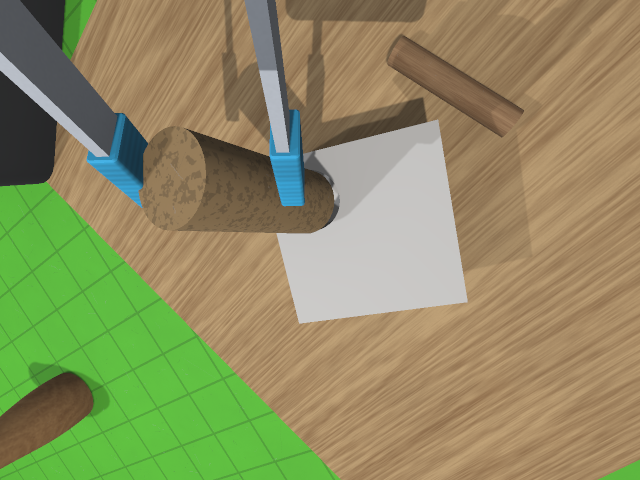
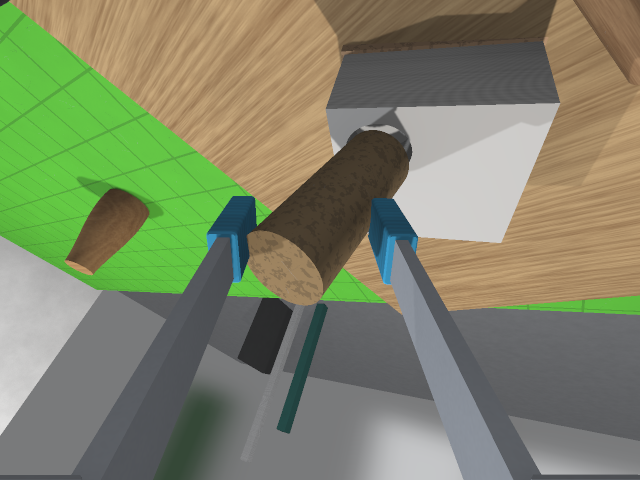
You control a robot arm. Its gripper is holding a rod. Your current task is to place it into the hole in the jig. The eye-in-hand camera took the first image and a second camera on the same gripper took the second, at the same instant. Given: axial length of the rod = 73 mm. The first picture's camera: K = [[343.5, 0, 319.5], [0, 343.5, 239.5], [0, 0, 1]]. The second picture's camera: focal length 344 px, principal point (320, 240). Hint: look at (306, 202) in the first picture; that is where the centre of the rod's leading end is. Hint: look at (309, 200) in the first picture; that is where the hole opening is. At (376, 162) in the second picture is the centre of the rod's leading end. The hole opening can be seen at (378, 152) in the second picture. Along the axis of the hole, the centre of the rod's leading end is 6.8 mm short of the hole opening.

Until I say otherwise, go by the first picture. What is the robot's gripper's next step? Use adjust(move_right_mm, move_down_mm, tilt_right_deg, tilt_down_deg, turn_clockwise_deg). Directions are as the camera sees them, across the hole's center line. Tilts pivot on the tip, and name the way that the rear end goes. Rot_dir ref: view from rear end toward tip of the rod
adjust(-0.1, 0.0, 18, 10, 0)
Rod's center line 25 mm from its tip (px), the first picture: (273, 196)
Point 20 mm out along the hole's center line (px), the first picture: (298, 205)
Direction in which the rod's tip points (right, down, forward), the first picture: [0.50, 0.00, 0.87]
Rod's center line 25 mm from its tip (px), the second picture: (351, 190)
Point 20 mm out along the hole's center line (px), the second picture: (372, 184)
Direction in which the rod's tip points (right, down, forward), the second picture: [0.50, -0.59, 0.64]
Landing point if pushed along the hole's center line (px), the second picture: (378, 152)
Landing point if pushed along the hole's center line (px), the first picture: (309, 200)

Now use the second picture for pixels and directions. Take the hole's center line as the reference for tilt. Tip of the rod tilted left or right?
Right
